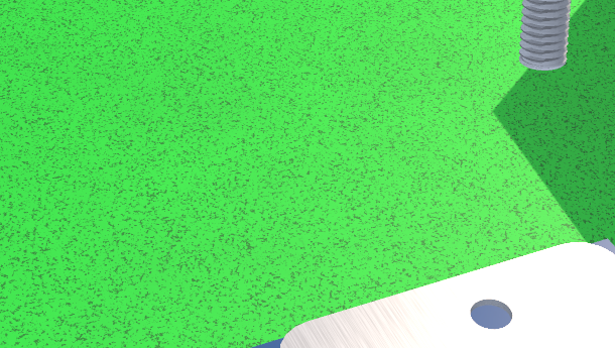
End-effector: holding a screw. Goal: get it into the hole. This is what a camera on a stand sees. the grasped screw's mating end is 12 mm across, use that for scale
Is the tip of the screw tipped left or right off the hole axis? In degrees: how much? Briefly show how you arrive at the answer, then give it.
Tip at (542, 61)
10 mm back along its center line: (545, 23)
If it were straight, that would be at (548, 26)
The difference has a component of 3.3 px left
At about 4.16 px/mm, that's 3.3 / 4.16 = 0.8 mm
Its tail end leans asin(0.8 / 10) = 5° that way, so its tip points right
Answer: right, 5 degrees
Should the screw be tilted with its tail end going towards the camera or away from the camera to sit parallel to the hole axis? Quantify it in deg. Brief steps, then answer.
If it were straight, the screw would be seen about 56° from end-on
It's seen about 67° from end-on
Its tail end leans 67 - 56 = 11° away from the camera, so its tip points towards the camera
Answer: towards, 11 degrees
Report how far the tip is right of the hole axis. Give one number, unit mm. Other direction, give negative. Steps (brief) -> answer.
Tip at (542, 61), hole at (491, 313)
Gap along the axis ≈ 88.5 mm
Pushed straight in, it lands at (501, 315)
Its miss has a component of 10.6 px right
Scale that way ≈ 3.46 px/mm
Offset = 10.6 / 3.46 = 3.1 mm
Answer: +3.1
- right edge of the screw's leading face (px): (565, 63)
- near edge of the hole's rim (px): (488, 328)
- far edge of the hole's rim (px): (493, 299)
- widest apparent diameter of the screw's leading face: 47 px
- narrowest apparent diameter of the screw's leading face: 19 px
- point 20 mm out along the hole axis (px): (499, 263)
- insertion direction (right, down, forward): [-0.05, 0.74, 0.67]
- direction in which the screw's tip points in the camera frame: [0.00, 0.85, 0.52]
